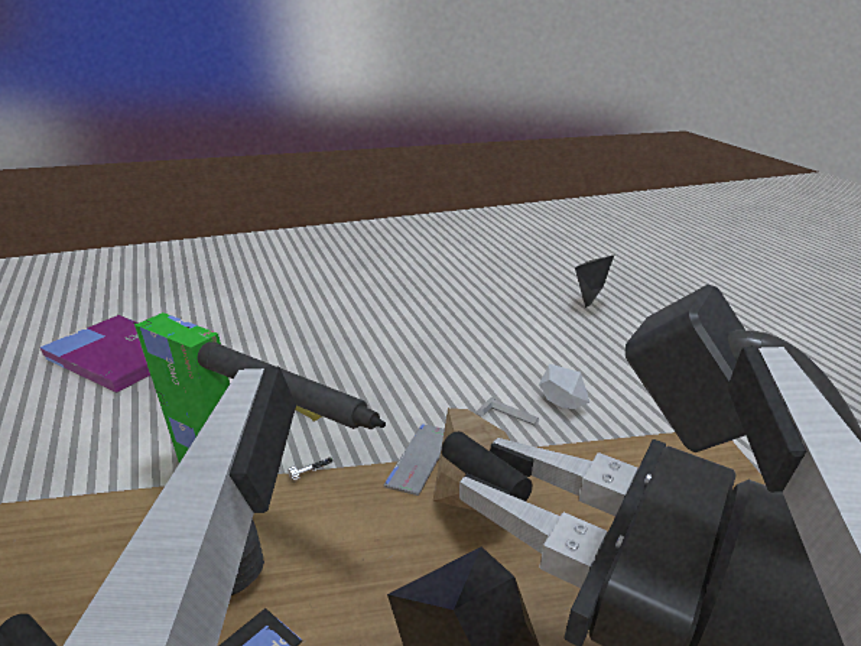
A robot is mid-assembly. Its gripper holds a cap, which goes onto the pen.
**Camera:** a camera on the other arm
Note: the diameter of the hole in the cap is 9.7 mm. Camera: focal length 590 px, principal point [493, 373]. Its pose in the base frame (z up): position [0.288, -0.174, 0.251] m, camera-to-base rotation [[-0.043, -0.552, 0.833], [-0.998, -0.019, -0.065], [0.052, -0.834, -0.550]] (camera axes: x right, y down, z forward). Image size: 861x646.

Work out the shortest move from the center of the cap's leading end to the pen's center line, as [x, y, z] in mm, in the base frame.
[-5.0, 2.9, 1.4]
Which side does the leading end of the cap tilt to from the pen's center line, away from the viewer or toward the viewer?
away
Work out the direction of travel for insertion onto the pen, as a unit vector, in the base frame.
[0.51, 0.86, 0.00]
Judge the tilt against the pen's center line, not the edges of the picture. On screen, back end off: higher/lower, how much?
Lower, 11°
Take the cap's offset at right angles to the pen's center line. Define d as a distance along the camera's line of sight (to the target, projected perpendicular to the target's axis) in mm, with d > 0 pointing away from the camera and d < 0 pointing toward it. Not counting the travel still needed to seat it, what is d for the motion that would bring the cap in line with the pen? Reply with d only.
-5.1
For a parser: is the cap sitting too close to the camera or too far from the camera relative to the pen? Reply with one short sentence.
It is too far from the camera.
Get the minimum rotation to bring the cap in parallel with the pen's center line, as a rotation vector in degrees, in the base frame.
[4, -2, 21]
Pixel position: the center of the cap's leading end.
[453, 444]
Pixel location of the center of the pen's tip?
[384, 425]
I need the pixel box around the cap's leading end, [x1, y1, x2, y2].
[440, 430, 465, 458]
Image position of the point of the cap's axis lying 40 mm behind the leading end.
[518, 492]
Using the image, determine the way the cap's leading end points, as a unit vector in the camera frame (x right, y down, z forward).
[-0.66, -0.37, 0.65]
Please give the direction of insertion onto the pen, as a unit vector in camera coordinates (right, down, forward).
[-0.88, -0.30, 0.36]
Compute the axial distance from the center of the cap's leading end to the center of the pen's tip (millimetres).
31.2 mm
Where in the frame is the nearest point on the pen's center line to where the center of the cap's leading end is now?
[445, 449]
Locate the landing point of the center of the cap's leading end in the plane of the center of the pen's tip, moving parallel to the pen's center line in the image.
[392, 420]
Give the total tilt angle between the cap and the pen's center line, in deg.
21°
